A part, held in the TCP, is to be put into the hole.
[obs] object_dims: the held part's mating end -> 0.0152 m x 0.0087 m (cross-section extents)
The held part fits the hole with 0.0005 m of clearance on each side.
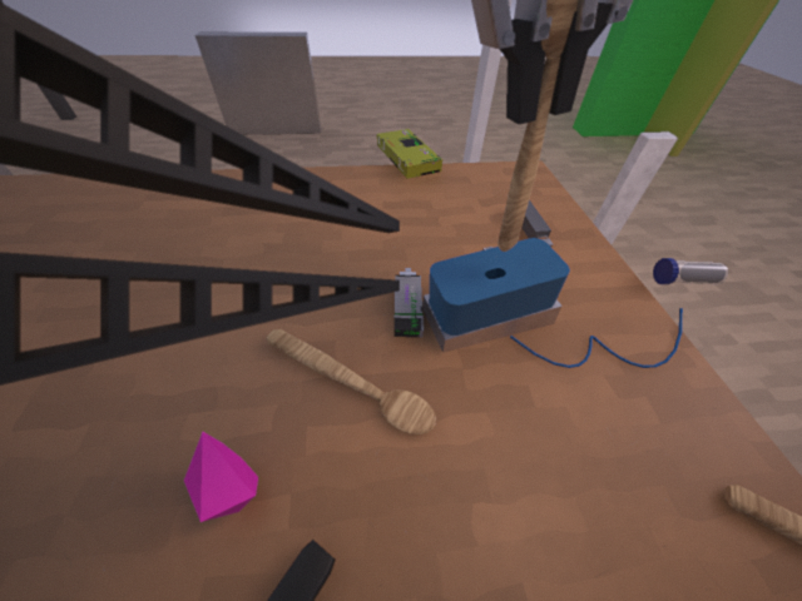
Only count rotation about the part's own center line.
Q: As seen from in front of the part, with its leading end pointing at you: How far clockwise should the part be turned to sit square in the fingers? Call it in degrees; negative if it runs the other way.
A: -20
